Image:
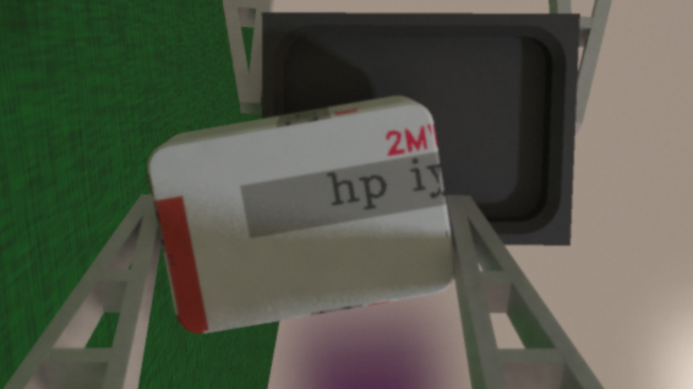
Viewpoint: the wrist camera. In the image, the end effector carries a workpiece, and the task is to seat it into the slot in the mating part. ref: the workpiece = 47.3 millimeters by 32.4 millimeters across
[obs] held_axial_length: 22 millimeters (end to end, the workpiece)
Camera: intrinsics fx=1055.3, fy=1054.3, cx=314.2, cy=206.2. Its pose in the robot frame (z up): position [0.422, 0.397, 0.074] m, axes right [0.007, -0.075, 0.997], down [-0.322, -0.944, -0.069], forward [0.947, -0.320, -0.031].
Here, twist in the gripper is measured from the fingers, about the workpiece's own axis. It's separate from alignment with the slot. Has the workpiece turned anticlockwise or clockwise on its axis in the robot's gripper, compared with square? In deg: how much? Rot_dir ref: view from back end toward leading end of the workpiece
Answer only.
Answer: 10° anticlockwise

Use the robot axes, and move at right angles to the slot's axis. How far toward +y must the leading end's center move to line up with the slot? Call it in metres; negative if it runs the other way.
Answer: 0.0109

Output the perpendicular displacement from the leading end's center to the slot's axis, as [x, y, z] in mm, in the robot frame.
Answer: [2.6, 10.9, 22.2]

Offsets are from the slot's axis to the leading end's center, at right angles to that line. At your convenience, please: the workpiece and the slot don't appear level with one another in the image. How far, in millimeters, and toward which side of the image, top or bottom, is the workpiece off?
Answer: Toward the bottom, 12.8 mm

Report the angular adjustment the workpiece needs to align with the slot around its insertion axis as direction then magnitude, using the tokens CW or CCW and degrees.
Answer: CW 10

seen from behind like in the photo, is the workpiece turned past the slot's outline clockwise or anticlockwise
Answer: anticlockwise

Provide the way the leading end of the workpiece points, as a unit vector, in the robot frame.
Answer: [0.98, -0.17, -0.03]

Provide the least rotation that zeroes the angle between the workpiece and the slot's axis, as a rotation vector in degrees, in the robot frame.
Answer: [0, 0, 0]
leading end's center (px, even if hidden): [303, 200]
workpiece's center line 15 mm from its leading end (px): [302, 213]
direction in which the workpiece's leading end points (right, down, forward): [-0.01, -0.15, 0.99]
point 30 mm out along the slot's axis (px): [439, 146]
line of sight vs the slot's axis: 8°
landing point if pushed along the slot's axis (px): [303, 199]
